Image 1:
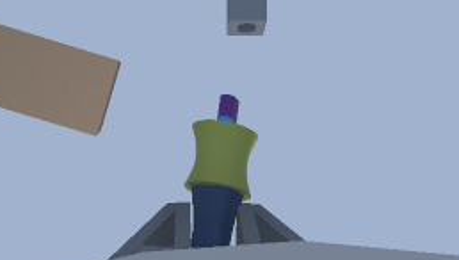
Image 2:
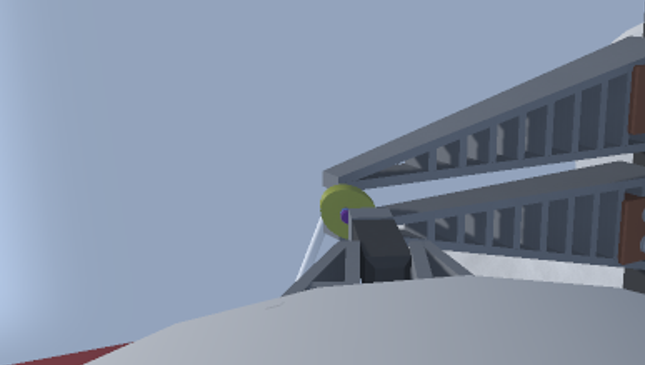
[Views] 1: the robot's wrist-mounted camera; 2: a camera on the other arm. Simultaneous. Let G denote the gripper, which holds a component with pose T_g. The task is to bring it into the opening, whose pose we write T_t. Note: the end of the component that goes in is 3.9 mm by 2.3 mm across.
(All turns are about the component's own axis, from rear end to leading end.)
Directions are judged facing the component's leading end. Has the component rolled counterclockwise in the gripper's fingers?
no

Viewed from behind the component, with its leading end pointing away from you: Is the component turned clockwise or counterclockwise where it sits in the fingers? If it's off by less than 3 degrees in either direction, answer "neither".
counterclockwise

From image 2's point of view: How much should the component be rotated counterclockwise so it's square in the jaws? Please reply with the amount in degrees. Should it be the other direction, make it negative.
+27

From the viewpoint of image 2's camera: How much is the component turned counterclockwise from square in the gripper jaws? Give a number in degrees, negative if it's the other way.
-27
